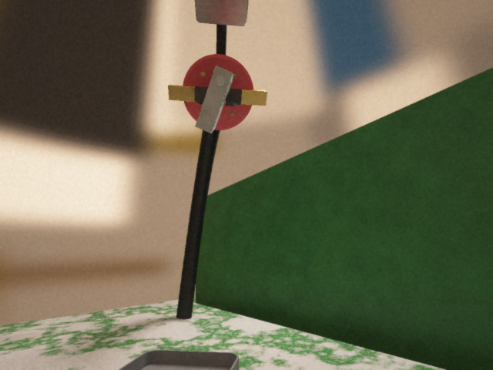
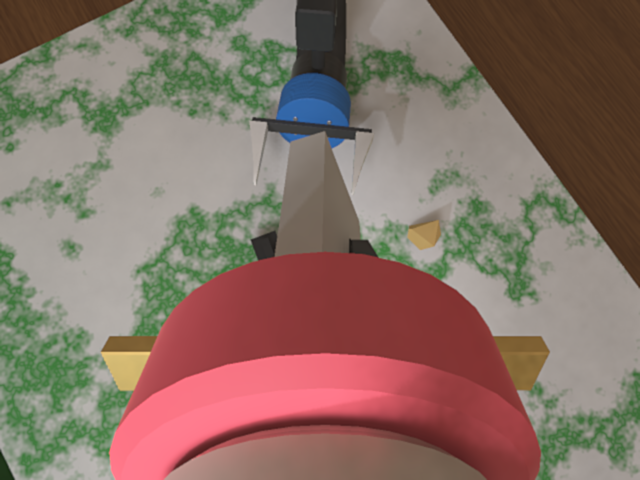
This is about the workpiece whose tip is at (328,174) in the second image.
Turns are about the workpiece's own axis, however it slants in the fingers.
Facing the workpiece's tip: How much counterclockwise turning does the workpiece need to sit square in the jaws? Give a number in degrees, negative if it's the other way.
19

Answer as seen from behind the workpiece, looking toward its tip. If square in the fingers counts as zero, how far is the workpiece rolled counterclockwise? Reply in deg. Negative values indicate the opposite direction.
19

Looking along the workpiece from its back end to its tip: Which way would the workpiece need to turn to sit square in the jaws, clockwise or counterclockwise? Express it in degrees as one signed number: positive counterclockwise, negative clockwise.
-19
